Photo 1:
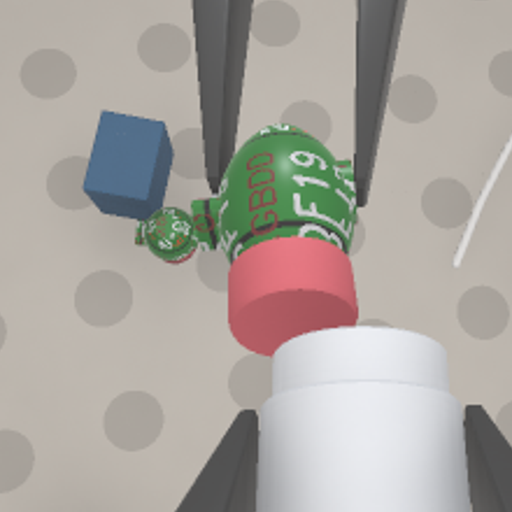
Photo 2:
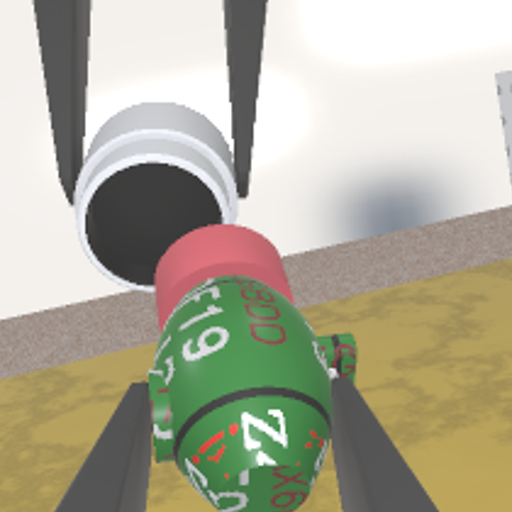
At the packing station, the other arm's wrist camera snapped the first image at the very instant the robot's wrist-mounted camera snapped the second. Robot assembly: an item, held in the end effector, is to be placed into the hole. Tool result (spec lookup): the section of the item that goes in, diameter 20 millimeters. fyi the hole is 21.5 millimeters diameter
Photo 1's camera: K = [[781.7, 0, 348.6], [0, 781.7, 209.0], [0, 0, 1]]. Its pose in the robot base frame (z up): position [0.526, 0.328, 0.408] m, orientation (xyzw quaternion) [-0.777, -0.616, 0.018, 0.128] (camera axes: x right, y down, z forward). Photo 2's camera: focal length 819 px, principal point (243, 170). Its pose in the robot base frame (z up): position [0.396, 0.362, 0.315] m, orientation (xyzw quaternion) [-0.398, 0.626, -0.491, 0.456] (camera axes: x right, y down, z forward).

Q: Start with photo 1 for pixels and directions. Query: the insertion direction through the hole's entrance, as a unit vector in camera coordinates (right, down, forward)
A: [0.01, 0.87, -0.49]

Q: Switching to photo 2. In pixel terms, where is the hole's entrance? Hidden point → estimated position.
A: (154, 226)

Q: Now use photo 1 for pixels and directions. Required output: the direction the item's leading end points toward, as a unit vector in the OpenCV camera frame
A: [0.11, 0.75, -0.65]

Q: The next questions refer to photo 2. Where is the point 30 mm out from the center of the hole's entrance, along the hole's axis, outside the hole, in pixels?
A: (143, 330)

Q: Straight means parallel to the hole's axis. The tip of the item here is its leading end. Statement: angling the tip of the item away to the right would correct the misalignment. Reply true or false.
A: true

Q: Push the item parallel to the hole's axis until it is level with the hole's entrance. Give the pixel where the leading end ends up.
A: (217, 252)

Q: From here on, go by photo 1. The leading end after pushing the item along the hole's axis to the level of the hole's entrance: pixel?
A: (293, 368)

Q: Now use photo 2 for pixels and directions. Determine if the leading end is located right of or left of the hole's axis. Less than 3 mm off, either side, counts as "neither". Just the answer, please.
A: Right

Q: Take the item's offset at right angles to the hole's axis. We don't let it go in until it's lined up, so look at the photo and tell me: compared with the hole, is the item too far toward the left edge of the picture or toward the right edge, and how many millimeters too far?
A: Toward the right edge, 10.2 mm

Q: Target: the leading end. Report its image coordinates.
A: (218, 273)

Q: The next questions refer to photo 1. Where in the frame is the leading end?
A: (294, 325)

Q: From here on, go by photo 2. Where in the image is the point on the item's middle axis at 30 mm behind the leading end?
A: (250, 428)

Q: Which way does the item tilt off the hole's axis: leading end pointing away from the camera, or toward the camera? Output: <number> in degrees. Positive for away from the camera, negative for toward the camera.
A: -11.3

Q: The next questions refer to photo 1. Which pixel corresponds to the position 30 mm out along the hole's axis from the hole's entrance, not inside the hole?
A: (356, 177)

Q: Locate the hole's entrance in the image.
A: (359, 356)

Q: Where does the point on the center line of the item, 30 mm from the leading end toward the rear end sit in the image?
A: (283, 183)

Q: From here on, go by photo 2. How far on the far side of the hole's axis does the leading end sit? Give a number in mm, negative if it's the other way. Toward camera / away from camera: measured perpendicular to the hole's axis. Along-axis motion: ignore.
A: 4.5

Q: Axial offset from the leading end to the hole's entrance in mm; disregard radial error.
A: 6.8 mm
